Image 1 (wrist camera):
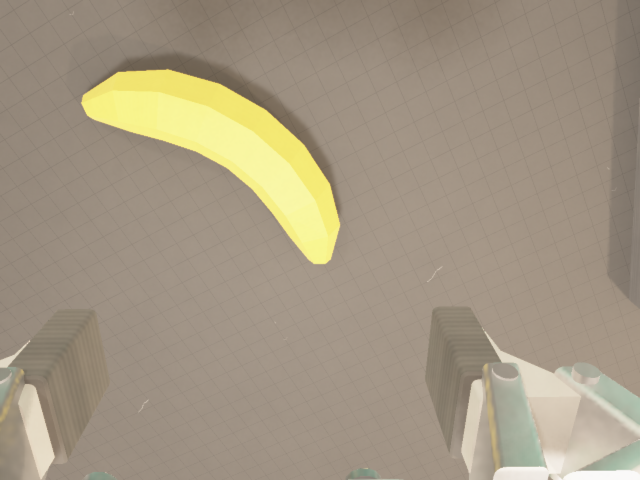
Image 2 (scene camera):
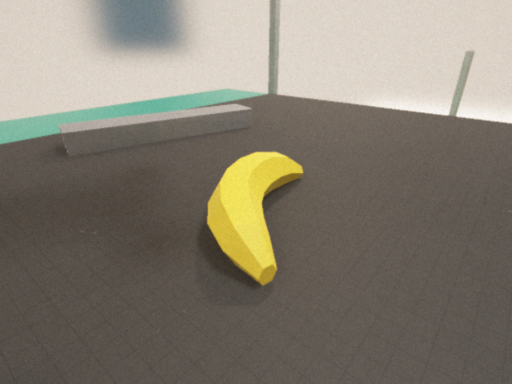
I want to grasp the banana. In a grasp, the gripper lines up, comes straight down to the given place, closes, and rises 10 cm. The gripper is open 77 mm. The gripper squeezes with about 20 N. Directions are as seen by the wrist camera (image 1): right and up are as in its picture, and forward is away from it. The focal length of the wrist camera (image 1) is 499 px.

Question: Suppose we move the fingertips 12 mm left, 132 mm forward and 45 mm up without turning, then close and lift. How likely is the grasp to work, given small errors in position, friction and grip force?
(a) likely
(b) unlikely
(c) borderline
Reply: a

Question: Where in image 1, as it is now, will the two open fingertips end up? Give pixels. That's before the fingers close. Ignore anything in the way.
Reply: [195, 202] and [348, 201]

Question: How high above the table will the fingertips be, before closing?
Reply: 10 mm

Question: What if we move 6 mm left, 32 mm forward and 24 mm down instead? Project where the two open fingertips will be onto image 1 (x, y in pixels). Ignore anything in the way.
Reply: [128, 406] and [383, 403]

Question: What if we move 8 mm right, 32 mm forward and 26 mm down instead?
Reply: [177, 410] and [432, 407]
